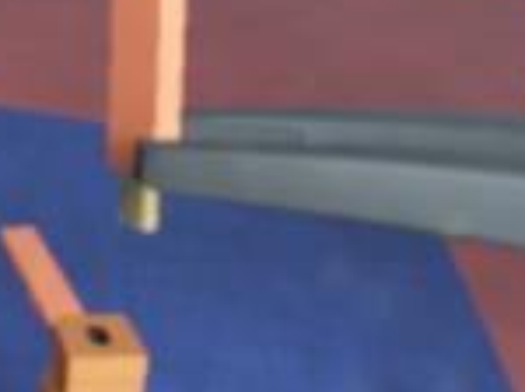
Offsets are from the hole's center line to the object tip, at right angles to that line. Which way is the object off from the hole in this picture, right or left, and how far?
Right, 4.0 mm
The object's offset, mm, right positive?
4.0 mm
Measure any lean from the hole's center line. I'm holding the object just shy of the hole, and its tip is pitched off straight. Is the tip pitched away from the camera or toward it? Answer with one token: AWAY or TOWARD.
TOWARD
